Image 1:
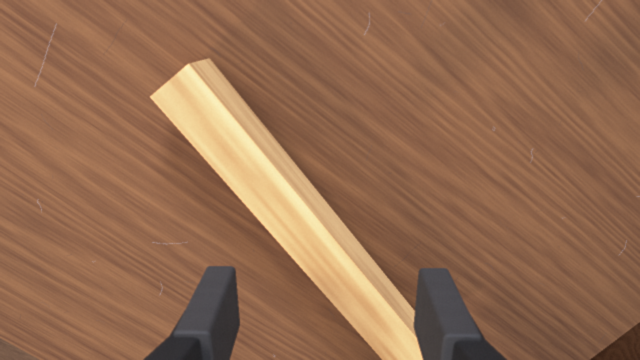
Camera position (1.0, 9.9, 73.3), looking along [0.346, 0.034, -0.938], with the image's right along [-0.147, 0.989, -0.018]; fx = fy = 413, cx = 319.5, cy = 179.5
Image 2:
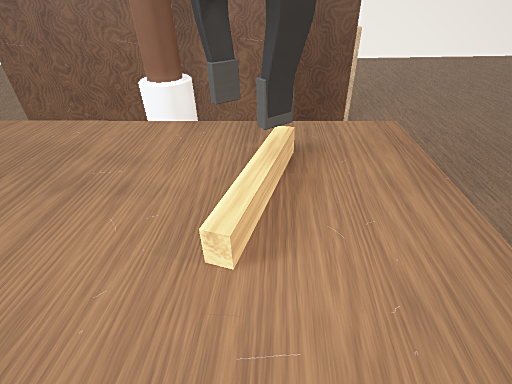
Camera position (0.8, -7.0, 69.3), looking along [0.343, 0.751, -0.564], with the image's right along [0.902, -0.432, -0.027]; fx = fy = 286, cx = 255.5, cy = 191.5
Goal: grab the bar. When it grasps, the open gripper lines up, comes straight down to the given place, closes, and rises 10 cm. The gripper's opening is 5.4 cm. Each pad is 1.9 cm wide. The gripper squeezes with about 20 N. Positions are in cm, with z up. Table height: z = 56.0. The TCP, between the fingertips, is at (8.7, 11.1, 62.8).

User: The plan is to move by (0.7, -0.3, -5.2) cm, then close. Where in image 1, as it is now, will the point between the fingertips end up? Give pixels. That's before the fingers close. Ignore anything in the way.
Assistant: (316, 235)

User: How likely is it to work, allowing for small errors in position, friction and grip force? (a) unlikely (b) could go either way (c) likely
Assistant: c
